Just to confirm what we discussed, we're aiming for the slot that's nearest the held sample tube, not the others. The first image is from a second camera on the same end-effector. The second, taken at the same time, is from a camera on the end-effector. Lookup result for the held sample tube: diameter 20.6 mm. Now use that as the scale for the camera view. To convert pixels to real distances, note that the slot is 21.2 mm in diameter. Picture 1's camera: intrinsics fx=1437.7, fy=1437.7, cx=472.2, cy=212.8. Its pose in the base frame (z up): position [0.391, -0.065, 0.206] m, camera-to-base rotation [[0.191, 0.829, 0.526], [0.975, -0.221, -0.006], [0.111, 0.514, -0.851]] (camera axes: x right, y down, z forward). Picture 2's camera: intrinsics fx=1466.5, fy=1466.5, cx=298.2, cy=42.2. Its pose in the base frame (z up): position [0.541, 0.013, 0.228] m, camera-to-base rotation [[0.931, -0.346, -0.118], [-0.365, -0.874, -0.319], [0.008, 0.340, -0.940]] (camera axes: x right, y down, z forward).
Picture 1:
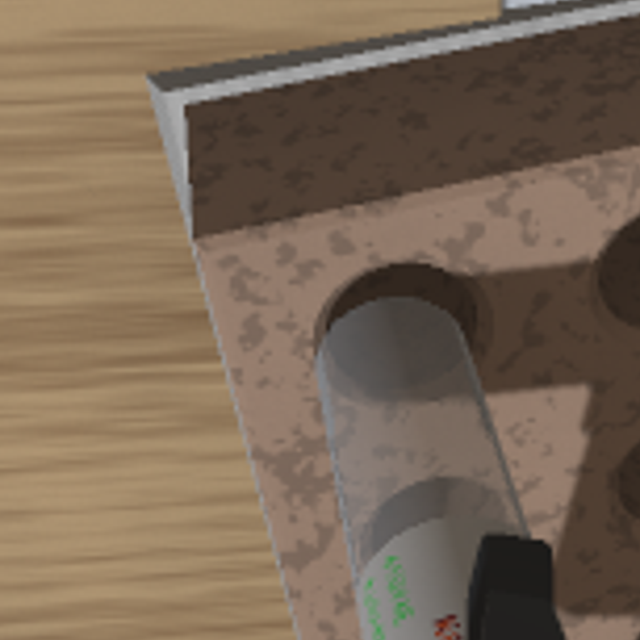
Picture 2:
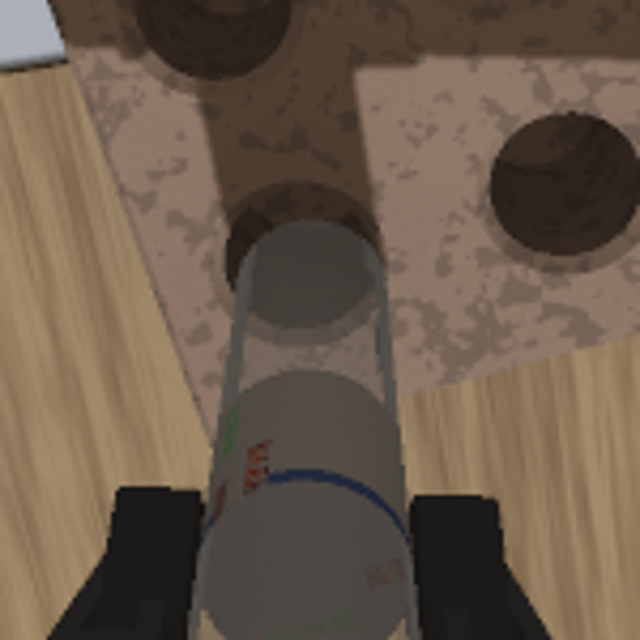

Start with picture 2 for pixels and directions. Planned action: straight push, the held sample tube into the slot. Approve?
Not yet. Move the held sample tube 1.9 mm left and 1.9 mm closer to the camera. Then slide it straight in.
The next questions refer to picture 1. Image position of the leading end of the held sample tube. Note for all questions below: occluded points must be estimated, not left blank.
(390, 356)
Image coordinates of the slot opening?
(404, 335)
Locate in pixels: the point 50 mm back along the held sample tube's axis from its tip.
(461, 630)
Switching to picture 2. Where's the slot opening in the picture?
(298, 266)
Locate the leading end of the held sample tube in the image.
(311, 286)
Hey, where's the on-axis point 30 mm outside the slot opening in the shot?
(293, 368)
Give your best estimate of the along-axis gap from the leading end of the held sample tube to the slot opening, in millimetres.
2.4 mm
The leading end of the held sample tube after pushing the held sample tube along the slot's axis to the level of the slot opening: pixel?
(312, 279)
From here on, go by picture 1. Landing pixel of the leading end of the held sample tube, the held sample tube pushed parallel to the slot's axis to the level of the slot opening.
(388, 346)
